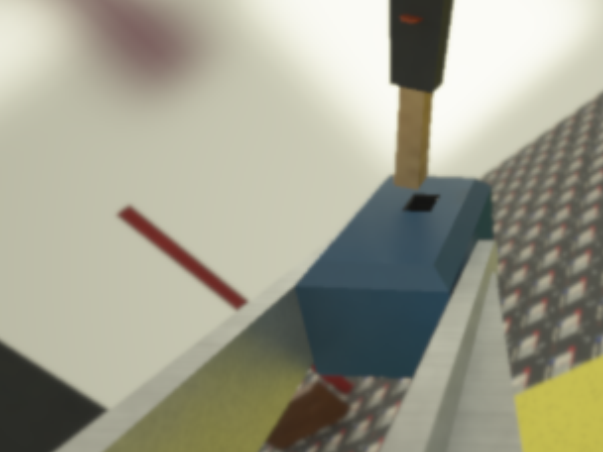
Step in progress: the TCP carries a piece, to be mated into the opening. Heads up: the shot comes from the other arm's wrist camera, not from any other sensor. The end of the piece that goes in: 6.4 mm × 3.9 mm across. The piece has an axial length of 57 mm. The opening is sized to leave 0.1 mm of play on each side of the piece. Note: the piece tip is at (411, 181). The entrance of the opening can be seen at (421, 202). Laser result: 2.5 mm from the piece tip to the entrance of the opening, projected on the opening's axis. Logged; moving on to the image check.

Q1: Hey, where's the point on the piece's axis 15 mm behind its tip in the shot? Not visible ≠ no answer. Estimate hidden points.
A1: (417, 88)

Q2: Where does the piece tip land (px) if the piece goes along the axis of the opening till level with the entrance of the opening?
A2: (412, 195)

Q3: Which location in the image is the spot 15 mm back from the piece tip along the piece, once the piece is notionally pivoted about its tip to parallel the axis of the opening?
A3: (399, 86)

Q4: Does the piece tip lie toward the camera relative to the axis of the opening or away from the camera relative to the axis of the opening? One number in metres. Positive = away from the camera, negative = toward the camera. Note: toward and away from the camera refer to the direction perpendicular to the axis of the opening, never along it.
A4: 0.0032

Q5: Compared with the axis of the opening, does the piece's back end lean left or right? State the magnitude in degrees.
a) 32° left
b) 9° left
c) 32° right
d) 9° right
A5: d

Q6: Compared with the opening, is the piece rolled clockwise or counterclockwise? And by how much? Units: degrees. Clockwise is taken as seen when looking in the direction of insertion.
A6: 0°
